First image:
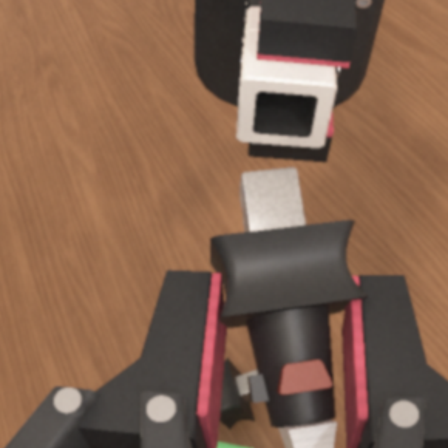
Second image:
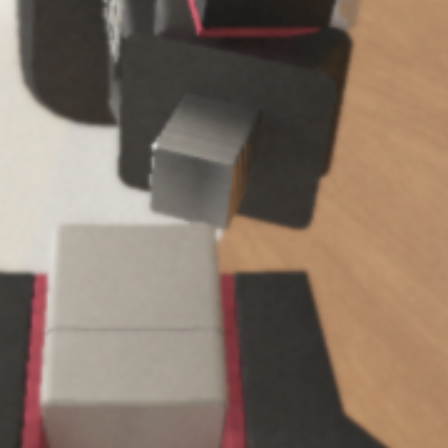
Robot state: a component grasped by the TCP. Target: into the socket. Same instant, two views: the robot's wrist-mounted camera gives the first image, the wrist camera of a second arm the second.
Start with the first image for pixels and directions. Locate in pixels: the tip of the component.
(266, 178)
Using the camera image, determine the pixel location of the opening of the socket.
(284, 115)
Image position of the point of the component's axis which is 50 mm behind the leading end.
(304, 430)
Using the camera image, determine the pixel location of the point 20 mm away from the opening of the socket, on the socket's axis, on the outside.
(282, 193)
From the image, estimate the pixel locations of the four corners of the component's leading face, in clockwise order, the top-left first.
(242, 172), (295, 167), (289, 183), (240, 188)
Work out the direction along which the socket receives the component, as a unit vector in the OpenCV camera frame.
[0.02, -0.77, 0.64]
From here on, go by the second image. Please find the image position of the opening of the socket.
(134, 271)
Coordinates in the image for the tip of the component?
(190, 189)
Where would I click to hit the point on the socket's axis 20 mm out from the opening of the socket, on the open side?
(134, 154)
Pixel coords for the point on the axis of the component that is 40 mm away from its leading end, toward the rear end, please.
(264, 52)
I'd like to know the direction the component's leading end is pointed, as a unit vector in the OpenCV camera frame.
[-0.34, 0.48, -0.81]
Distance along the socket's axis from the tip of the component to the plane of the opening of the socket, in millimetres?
11 mm
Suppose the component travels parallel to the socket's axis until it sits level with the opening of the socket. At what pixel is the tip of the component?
(193, 258)
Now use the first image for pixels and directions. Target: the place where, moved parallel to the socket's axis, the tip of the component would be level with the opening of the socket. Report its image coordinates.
(268, 137)
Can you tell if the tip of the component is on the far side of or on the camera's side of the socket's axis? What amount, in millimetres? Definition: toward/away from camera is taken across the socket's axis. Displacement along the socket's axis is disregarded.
far side, 7 mm
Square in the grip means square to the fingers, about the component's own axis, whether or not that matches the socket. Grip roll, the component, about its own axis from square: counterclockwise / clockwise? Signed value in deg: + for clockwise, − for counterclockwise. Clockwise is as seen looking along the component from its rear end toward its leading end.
6
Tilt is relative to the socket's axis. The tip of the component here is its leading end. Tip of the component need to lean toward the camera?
No
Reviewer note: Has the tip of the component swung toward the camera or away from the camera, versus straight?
The tip has swung 21° toward the camera.
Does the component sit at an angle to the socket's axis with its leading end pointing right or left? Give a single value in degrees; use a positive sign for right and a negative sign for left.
-10
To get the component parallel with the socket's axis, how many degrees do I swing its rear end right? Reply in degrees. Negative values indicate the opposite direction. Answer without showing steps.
-10
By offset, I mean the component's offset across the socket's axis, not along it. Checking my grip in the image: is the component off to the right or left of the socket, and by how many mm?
Left, 3 mm
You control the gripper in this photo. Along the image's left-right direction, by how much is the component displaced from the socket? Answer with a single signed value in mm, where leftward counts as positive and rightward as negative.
+3 mm
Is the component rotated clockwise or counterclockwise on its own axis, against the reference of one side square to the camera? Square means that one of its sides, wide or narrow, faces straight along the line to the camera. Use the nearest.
clockwise
